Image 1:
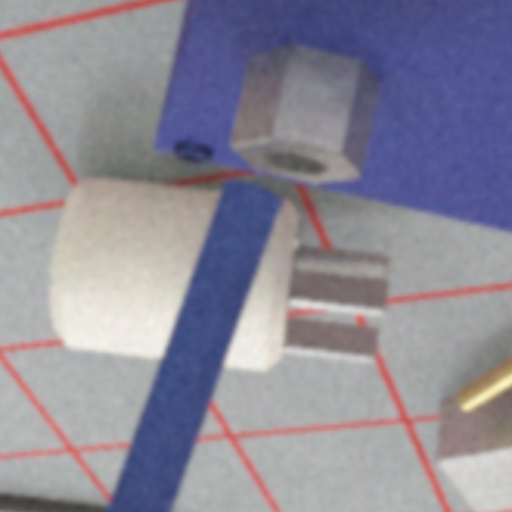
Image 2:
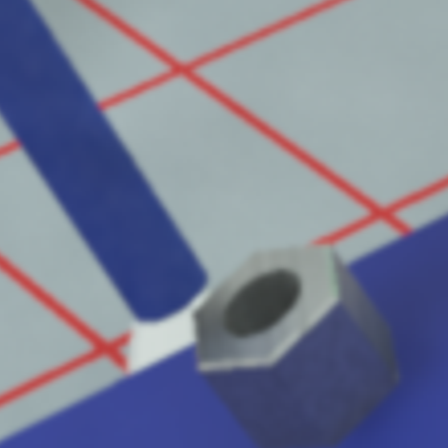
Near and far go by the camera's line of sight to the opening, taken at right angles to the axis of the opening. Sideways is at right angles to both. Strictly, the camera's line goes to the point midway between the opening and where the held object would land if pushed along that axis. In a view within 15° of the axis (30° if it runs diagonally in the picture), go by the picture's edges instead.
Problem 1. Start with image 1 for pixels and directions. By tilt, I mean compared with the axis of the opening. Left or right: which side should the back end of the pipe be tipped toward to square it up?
Right

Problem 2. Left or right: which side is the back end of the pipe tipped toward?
Left

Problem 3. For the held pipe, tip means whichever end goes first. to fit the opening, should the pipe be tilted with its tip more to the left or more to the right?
left

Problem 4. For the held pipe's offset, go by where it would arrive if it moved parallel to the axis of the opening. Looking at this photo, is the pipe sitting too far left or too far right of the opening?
It's sitting too far left.

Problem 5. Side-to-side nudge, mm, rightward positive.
3.9 mm

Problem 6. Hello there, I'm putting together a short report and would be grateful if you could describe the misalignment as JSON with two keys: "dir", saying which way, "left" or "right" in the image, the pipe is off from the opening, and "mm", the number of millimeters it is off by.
{"dir": "left", "mm": 3.9}

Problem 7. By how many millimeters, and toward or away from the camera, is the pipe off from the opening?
6.5 mm away from the camera.

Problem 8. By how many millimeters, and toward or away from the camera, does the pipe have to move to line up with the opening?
6.5 mm toward the camera.

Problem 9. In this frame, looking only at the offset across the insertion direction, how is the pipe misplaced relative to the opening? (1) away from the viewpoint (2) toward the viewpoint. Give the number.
1

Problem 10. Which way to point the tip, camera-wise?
Toward the camera.
